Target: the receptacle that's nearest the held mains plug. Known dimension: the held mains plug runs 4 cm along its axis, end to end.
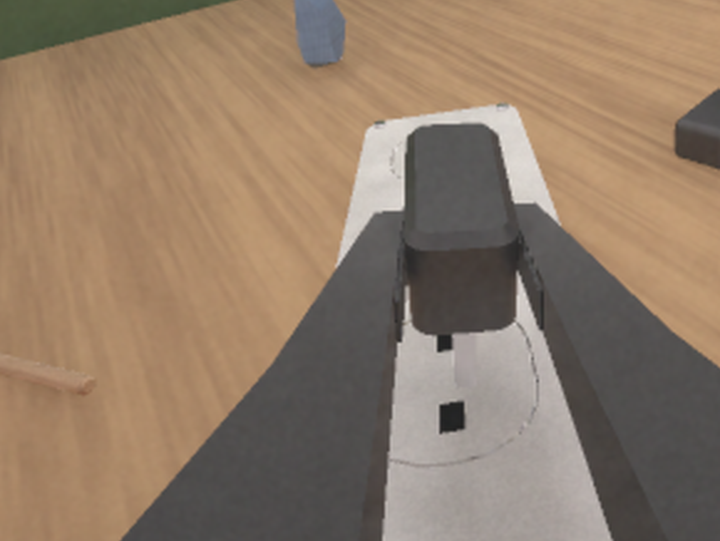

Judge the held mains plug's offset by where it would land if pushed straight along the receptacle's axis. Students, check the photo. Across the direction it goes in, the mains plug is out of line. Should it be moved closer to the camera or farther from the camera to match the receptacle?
Closer
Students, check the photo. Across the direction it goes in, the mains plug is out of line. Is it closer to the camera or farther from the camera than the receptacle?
Farther
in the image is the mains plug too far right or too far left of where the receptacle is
too far right
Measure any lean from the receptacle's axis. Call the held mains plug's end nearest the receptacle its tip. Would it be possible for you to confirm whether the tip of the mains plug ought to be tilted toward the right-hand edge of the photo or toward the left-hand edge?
It ought to be tilted toward the right-hand edge.
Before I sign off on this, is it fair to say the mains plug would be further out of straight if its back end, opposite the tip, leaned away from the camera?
No
